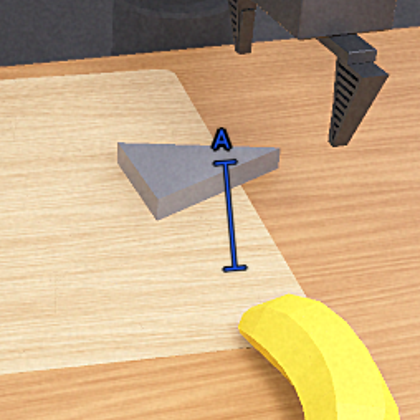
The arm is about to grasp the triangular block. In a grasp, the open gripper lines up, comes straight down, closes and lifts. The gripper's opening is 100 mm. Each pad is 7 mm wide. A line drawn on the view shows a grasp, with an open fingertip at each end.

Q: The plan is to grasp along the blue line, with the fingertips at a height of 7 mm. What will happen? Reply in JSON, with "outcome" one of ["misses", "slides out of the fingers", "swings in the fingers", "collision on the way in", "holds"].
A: {"outcome": "collision on the way in"}
